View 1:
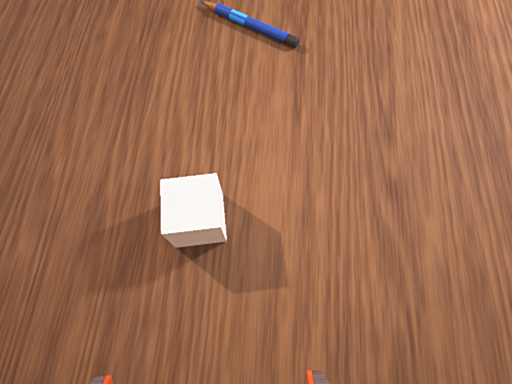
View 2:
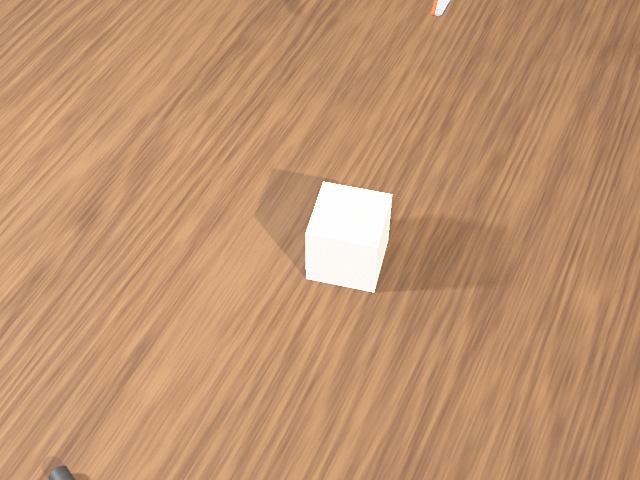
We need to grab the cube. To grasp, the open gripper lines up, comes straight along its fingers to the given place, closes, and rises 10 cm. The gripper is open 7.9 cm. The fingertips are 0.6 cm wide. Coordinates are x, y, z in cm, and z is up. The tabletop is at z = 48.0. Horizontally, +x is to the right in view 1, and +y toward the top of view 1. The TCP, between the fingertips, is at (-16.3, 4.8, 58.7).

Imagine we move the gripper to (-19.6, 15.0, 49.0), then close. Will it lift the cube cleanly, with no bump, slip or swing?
Yes.

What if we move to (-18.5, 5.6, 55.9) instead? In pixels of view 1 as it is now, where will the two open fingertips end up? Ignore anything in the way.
(93, 353) and (252, 349)

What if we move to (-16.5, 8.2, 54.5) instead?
(149, 301) and (289, 297)

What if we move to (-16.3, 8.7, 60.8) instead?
(107, 275) and (306, 270)

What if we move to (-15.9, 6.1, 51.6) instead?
(168, 340) and (296, 337)

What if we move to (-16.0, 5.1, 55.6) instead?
(143, 365) and (302, 361)

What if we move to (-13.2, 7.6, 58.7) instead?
(191, 307) and (371, 302)
